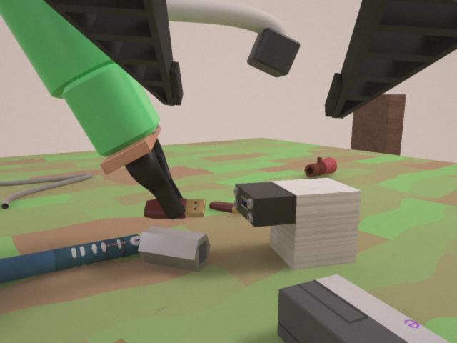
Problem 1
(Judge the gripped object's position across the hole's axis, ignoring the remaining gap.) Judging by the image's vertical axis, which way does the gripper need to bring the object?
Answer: Up

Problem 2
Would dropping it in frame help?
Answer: No

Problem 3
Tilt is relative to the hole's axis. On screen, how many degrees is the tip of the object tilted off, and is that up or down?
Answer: 4°, down

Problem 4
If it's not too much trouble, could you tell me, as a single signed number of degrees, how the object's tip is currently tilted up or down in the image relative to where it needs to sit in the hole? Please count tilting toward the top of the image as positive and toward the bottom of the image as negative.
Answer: -4°

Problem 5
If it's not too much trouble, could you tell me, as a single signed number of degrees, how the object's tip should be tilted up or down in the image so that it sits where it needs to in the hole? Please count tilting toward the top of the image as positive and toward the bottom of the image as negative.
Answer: +4°

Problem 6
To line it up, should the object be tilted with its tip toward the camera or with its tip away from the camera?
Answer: Tilt it 20° with its tip away from the camera.

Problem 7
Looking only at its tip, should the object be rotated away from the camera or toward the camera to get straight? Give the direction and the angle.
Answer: Away from the camera, 20°
